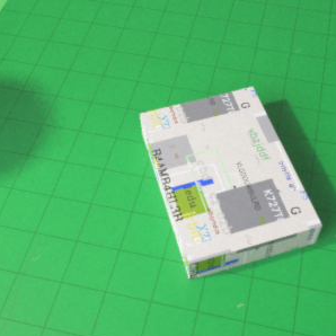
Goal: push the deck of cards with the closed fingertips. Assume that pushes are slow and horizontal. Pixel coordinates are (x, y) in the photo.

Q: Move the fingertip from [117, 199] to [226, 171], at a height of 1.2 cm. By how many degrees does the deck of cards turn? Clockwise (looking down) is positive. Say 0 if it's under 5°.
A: 0

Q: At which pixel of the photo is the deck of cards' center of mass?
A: [223, 175]
